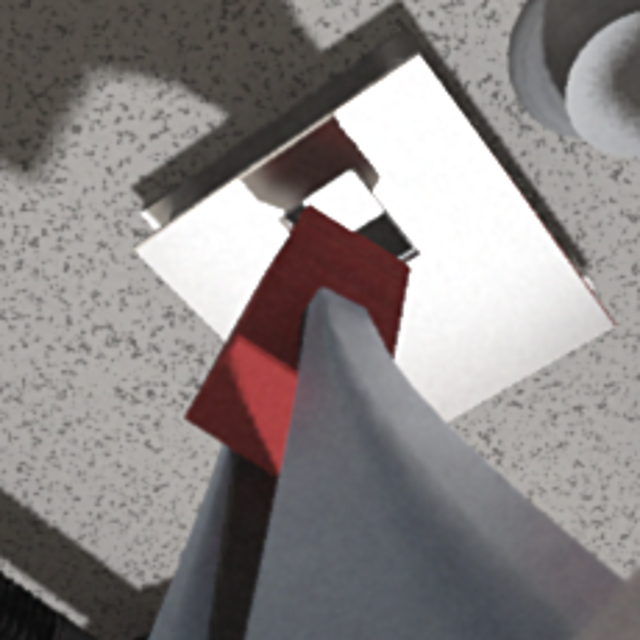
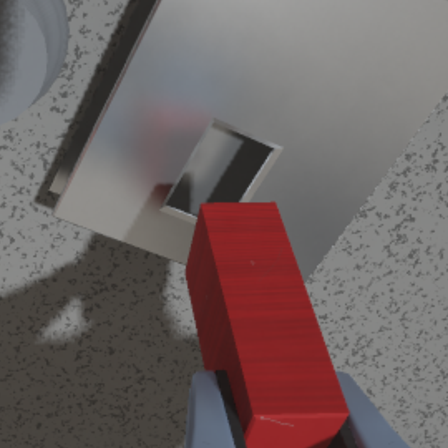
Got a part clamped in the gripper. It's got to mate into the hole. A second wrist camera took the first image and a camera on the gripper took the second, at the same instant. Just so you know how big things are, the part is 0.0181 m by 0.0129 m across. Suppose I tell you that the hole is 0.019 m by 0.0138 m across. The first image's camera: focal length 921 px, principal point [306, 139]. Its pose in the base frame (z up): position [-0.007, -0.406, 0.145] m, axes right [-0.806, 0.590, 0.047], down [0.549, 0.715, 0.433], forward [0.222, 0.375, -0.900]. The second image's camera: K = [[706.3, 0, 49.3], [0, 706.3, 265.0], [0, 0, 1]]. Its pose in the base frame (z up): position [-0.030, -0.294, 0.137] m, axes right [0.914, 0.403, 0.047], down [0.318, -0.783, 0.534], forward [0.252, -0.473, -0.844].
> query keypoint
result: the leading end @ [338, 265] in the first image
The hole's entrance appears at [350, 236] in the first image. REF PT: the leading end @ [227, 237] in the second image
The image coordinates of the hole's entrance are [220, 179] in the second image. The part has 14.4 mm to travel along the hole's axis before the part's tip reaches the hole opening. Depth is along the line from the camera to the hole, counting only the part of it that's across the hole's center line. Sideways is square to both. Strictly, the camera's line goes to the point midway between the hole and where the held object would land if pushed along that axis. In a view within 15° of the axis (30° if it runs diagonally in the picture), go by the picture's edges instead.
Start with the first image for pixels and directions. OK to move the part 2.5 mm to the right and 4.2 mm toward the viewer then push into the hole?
Not yet. That move goes the wrong way. Tilt the part's tail end 12.1° to the right and 10.9° away from the viewer, pivoting on its leading end. Twist it 23.9° clockwise, as seen from its tail end. Shift the part 2.5 mm to the right and 4.2 mm away from the viewer. Then slide it straight in.

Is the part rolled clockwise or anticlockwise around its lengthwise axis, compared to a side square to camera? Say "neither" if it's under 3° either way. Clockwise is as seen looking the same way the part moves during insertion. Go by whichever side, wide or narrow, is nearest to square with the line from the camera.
clockwise

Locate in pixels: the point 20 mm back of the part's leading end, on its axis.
[314, 329]

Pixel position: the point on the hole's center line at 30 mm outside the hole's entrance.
[370, 351]

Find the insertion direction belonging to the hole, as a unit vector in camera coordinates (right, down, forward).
[-0.05, -0.43, 0.90]

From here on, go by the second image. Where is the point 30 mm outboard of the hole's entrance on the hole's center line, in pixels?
[267, 261]

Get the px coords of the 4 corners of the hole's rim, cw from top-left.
[214, 123], [276, 150], [224, 230], [165, 207]

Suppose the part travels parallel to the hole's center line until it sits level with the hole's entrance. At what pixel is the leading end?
[208, 201]

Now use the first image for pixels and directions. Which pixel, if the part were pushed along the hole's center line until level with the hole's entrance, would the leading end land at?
[331, 217]
